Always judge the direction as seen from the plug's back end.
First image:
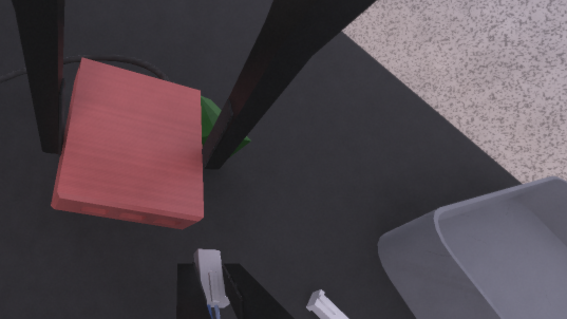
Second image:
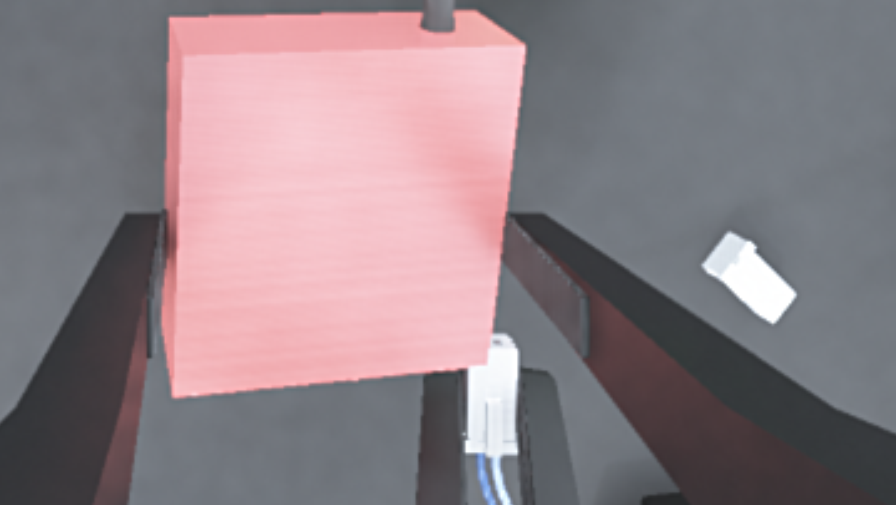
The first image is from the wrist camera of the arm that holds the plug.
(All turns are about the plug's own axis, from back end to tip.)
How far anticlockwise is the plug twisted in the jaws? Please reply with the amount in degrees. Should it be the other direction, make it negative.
-12.1
